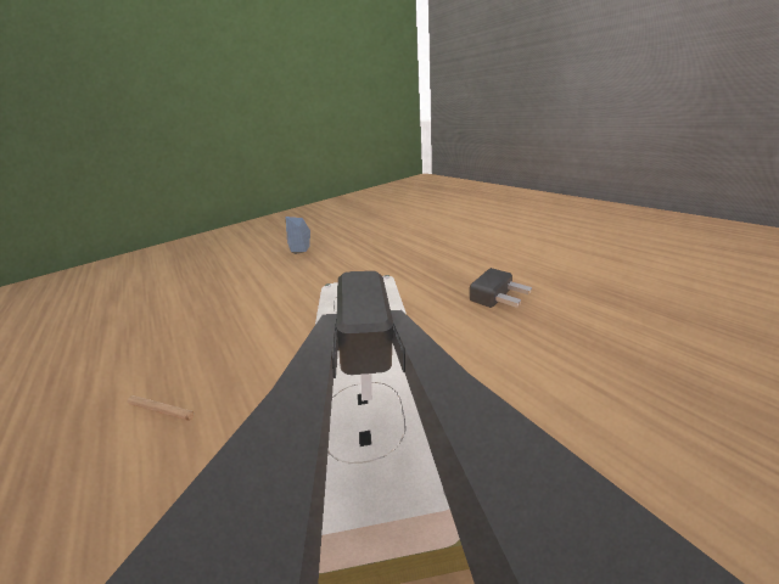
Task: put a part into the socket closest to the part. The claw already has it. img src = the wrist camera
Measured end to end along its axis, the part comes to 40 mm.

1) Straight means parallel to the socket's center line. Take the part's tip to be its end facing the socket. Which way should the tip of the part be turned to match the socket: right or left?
Right

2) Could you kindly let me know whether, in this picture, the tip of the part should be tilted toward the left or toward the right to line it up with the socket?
The tip should be tilted toward the right.

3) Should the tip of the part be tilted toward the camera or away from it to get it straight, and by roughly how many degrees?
Toward the camera, 8°

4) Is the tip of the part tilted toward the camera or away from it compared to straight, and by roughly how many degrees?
Away from the camera, 8°

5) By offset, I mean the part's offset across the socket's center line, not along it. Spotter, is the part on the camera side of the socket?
No

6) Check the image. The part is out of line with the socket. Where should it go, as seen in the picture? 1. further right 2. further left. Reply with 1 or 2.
2

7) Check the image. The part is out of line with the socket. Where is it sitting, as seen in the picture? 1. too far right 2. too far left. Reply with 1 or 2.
1
